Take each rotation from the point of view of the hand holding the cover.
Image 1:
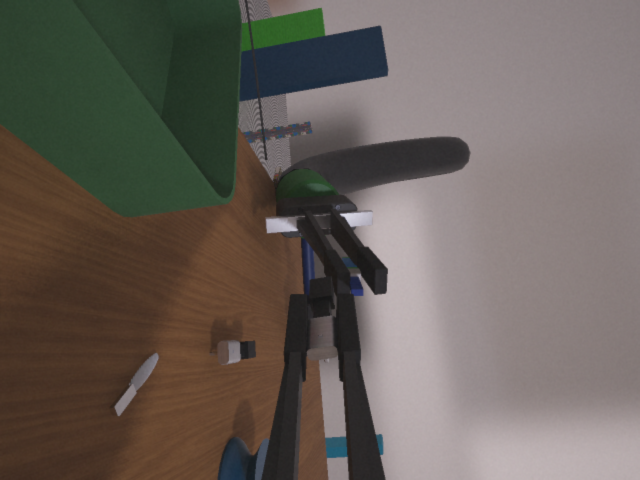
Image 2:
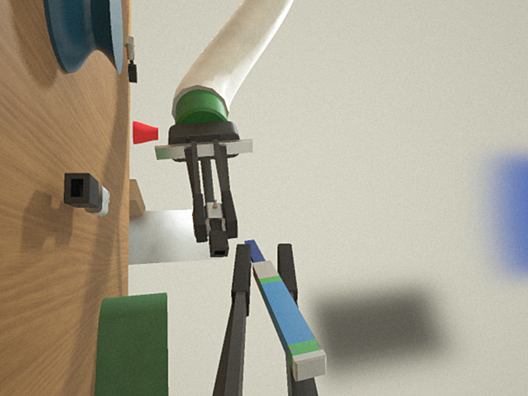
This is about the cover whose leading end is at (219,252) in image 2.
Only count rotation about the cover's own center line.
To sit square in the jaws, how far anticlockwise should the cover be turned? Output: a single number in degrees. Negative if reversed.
-10
